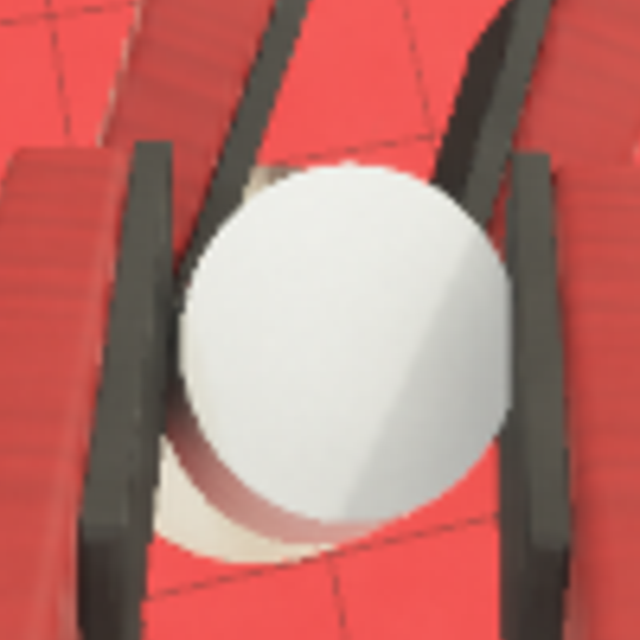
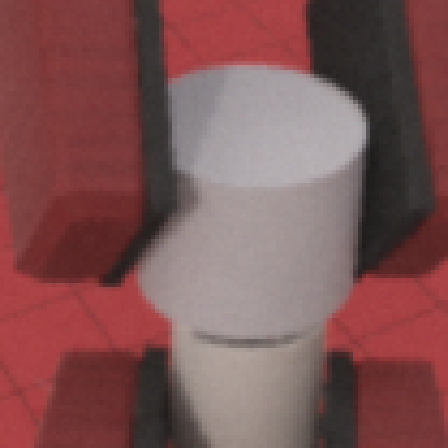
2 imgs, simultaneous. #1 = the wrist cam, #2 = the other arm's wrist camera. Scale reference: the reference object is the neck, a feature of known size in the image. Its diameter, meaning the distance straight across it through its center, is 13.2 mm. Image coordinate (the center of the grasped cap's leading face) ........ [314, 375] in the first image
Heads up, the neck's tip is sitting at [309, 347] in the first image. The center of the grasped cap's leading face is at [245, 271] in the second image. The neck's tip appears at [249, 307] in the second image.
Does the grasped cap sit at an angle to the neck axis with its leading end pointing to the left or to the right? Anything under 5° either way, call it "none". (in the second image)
none
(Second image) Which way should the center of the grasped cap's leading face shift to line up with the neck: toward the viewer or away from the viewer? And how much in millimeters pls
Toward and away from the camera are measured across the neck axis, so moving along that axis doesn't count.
2 mm toward
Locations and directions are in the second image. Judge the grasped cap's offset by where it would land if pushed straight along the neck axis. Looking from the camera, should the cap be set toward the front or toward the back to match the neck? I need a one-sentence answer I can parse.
It should be set toward the front.
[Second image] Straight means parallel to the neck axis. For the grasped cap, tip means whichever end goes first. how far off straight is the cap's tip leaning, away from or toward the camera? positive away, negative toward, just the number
+6.6°
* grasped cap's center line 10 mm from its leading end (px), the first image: [339, 351]
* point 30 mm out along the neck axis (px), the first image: [380, 330]
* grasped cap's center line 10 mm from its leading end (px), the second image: [250, 171]
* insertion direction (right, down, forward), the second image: [-0.05, 0.96, 0.29]
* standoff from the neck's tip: 3 mm
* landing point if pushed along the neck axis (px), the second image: [244, 297]
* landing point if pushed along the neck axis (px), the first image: [309, 376]
